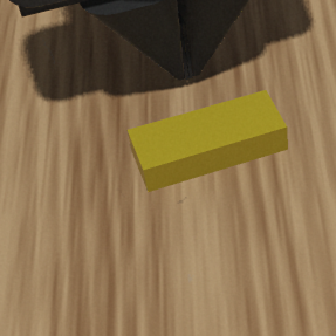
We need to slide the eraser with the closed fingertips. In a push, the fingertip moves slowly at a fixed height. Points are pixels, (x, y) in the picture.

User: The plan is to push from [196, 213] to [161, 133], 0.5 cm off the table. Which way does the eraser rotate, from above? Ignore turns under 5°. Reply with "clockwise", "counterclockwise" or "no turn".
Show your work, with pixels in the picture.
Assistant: In the picture, it goes mostly up.
The center of mass is at [208, 139].
The push's line passes left of the center of mass.
Pushing up, left of the center of mass, turns it clockwise.
Answer: clockwise
